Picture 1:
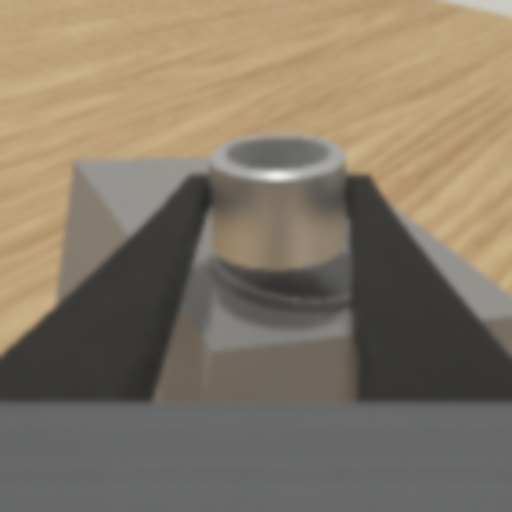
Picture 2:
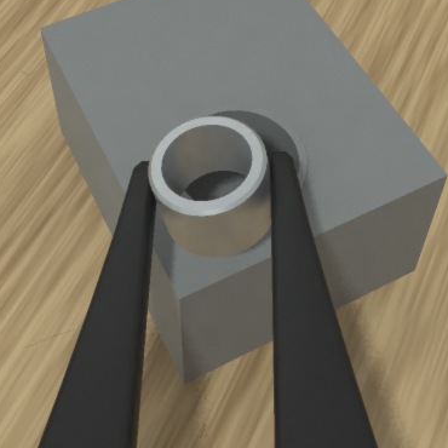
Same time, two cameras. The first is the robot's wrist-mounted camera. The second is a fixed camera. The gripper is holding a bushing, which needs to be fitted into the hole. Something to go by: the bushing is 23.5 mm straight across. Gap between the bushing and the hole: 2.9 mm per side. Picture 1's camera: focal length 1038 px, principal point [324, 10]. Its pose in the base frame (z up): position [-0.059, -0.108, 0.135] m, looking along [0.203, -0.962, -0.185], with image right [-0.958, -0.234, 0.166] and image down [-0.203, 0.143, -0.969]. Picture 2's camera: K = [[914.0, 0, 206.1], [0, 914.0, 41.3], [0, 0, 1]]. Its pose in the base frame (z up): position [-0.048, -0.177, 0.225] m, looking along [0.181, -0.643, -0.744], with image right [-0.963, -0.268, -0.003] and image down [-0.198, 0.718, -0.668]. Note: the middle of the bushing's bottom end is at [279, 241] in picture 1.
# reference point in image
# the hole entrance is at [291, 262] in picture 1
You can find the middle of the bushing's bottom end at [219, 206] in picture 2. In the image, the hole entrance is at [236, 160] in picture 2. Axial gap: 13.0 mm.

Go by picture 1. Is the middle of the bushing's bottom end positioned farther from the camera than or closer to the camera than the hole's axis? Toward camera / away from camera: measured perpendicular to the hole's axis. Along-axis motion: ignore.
closer
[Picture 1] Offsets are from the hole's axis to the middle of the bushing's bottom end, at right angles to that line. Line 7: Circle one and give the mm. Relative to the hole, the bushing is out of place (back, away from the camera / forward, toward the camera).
Forward, toward the camera, 20.7 mm
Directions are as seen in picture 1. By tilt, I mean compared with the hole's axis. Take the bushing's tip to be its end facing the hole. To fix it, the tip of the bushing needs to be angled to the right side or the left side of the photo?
It needs to be angled to the left side.
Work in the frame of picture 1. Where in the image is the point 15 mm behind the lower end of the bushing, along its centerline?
[278, 159]
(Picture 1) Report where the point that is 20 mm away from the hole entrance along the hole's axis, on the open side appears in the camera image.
[307, 167]
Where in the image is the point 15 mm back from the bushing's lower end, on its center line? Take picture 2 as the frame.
[207, 165]
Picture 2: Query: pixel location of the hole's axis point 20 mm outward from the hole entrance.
[238, 107]
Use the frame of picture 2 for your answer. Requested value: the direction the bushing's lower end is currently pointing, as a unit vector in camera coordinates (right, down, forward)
[0.17, 0.67, 0.72]
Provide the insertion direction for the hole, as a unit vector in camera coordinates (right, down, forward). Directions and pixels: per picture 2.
[0.00, 0.67, 0.74]
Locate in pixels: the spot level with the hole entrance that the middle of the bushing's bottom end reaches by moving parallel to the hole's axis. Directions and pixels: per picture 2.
[219, 238]
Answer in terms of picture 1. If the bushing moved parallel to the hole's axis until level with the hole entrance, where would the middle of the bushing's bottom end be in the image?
[267, 309]
